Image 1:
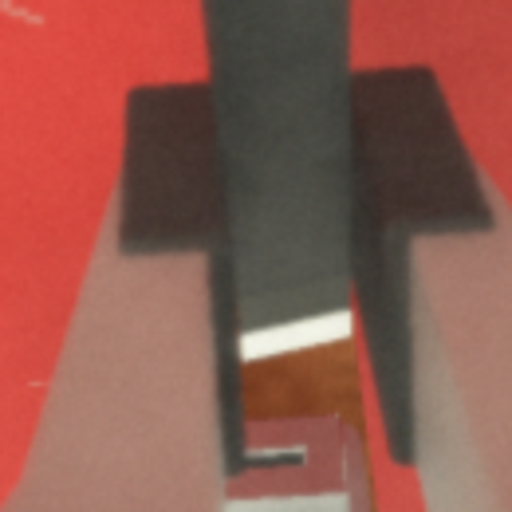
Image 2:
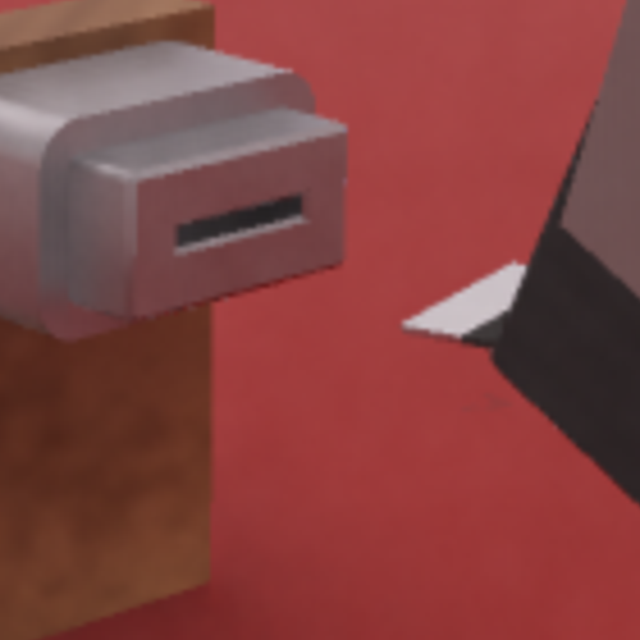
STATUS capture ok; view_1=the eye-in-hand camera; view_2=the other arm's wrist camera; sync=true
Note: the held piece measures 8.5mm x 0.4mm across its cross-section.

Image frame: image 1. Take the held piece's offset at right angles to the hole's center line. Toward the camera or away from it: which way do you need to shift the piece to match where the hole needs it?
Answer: Away

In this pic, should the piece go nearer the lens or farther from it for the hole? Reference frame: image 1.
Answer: Farther

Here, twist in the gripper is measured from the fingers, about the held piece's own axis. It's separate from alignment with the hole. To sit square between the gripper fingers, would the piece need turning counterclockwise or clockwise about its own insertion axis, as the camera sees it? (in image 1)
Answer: Clockwise

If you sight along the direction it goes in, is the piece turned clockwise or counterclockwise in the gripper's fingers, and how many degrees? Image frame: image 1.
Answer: Counterclockwise, 9 degrees

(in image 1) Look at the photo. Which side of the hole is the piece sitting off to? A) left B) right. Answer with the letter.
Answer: B

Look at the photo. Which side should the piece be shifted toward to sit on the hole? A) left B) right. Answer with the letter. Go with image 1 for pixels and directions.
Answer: A

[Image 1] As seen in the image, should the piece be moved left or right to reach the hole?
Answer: Left

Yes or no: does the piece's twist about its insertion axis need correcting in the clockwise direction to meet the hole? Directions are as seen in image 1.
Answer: Yes

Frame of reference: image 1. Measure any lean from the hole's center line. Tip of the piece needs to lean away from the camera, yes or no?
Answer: No

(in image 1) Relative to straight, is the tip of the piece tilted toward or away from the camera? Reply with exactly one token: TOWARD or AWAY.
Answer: AWAY
